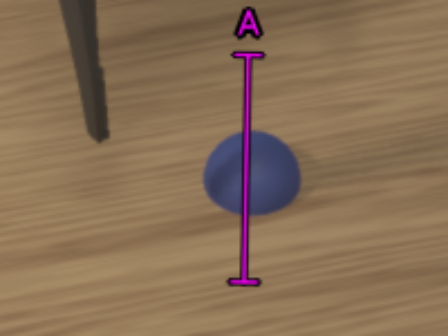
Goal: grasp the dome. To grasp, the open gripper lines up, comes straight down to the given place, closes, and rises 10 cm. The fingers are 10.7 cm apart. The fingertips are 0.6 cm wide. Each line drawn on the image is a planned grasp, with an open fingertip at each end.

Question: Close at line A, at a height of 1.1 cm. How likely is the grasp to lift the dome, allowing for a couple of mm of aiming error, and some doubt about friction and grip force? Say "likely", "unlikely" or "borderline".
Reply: unlikely
